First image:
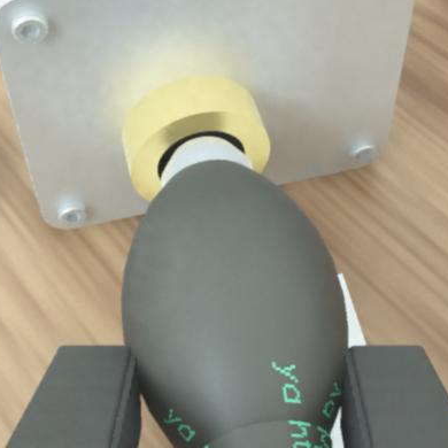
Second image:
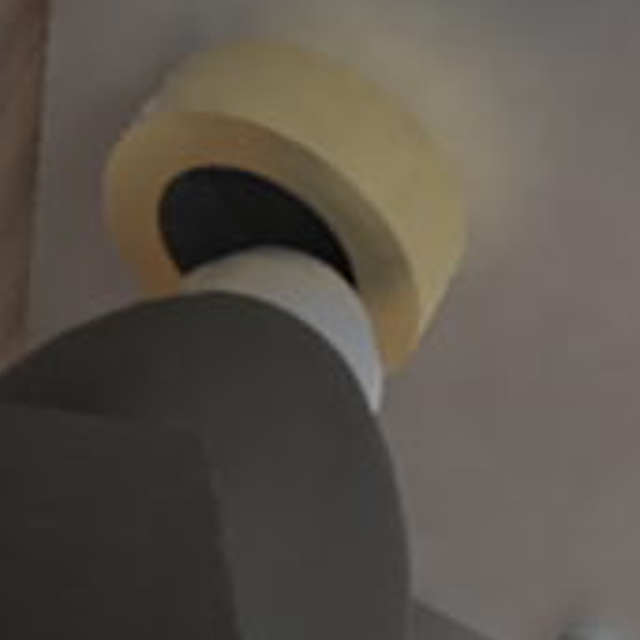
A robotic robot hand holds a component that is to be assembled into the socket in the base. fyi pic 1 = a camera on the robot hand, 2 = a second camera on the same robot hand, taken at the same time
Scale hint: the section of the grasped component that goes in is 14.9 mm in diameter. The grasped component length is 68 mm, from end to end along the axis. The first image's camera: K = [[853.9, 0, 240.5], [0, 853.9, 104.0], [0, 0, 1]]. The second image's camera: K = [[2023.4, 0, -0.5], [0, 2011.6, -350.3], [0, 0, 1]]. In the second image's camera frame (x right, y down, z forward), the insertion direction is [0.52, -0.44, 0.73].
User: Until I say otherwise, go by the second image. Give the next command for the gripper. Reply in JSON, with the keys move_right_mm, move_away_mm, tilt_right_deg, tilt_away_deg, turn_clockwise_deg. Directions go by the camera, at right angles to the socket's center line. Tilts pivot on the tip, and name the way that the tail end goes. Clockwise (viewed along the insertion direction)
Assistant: {"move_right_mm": -4.3, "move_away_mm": 1.4, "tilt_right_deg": -3, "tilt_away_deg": 6, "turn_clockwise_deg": 0}

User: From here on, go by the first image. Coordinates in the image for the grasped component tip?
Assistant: (204, 161)

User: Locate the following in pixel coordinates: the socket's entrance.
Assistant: (201, 162)

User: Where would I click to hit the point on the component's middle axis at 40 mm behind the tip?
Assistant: (246, 376)

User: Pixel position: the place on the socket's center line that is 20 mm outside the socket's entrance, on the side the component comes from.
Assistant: (231, 257)

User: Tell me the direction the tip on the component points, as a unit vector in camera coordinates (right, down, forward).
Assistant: [-0.17, -0.65, 0.74]

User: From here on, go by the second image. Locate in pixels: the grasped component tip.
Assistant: (292, 314)

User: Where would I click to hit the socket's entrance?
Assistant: (254, 254)

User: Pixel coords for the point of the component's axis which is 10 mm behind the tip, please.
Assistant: (240, 415)

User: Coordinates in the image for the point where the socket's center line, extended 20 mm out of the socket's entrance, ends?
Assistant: (118, 462)

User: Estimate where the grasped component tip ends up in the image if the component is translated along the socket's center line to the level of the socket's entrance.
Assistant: (313, 279)

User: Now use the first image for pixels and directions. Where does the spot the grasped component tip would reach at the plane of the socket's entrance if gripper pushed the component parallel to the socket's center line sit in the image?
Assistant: (199, 145)

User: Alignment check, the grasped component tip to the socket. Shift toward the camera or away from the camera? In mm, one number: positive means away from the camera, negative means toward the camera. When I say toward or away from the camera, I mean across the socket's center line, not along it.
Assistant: +4.5
